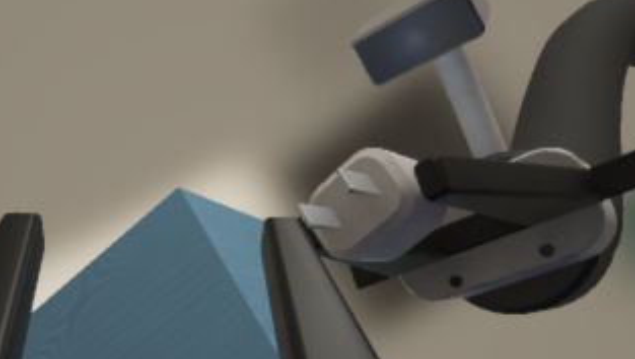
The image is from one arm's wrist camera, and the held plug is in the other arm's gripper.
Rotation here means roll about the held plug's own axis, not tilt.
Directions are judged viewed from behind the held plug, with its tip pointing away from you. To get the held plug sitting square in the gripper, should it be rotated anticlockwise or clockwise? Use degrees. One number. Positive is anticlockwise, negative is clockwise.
17
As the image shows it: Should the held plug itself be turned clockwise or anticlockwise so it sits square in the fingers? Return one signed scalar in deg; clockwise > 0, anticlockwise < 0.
17
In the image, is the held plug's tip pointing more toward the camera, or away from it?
toward
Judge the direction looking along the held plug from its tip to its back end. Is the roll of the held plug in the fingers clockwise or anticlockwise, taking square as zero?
anticlockwise
